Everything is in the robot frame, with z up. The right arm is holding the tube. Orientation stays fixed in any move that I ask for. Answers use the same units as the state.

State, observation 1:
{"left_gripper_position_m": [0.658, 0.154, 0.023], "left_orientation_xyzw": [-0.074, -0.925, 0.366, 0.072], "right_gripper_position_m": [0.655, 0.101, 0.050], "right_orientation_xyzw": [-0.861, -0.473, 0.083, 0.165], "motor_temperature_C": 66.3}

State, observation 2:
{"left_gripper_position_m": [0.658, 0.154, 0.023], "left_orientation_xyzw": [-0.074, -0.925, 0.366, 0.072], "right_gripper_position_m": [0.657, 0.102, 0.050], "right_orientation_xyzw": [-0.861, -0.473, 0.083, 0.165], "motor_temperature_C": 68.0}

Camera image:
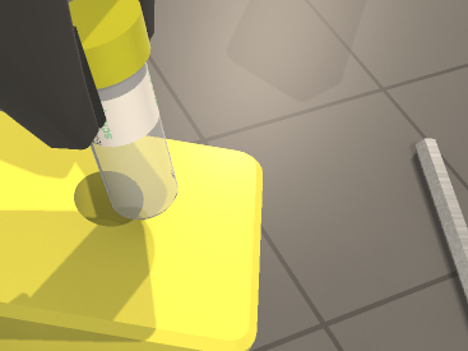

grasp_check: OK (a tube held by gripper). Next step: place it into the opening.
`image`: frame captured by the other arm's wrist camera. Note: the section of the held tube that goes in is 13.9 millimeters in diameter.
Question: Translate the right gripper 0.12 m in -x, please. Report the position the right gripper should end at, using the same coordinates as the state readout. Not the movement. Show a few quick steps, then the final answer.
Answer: Now at [0.657, 0.102, 0.050]
Move by [-0.120, 0.000, 0.000]
x: 0.657 - 0.120 = 0.537
y: 0.102 + 0.000 = 0.102
z: 0.050 + 0.000 = 0.050
Answer: [0.537, 0.102, 0.050]

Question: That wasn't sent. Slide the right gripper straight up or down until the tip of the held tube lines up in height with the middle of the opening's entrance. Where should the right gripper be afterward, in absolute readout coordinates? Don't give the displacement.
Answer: [0.657, 0.102, 0.045]

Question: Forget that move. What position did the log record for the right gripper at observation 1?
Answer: [0.655, 0.101, 0.050]
